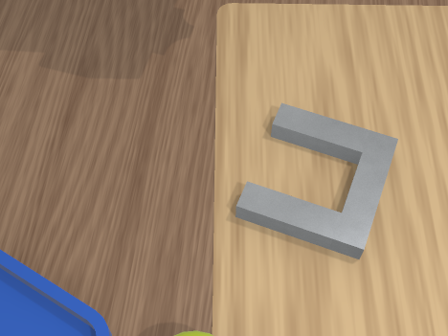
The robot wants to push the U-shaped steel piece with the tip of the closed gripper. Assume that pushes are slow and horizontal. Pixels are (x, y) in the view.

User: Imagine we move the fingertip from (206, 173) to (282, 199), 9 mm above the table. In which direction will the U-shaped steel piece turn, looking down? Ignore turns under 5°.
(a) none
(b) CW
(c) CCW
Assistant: c

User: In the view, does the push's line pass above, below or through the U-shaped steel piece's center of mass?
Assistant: Below it

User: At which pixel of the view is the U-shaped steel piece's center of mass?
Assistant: (329, 180)

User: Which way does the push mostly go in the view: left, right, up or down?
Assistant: right
